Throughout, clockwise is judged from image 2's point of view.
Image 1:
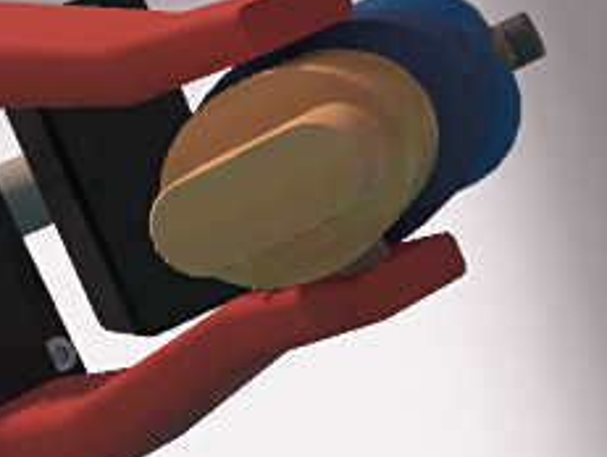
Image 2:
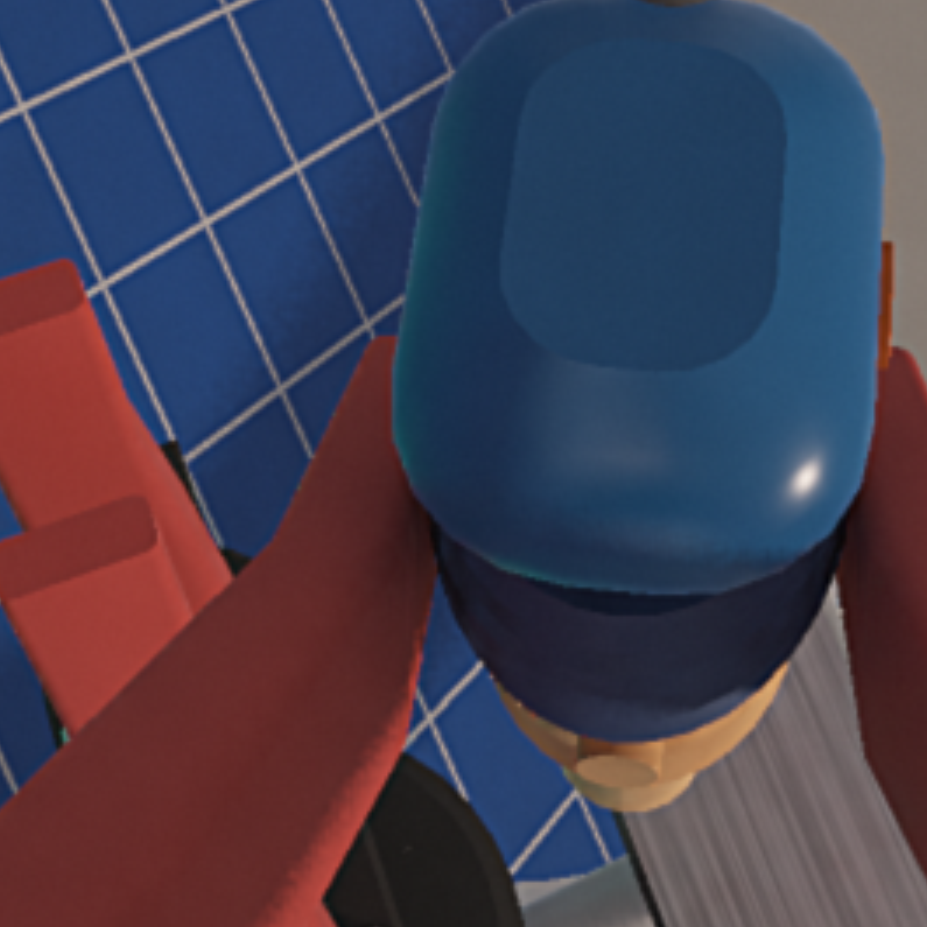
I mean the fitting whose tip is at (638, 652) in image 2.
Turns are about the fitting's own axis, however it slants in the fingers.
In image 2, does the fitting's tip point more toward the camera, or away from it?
away

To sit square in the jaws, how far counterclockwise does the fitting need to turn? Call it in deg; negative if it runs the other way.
+4

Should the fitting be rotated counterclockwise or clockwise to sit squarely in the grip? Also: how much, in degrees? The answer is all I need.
4 deg counterclockwise
